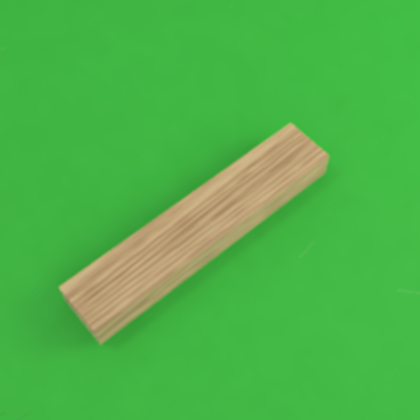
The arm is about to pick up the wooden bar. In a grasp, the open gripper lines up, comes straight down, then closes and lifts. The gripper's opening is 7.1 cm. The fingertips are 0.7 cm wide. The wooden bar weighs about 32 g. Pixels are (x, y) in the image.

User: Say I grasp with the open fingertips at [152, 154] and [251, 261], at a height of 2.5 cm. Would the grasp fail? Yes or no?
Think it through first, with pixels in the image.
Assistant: Way in: clear.
Between the pads: nothing. They close 1.0 cm short of it.
Answer: Yes
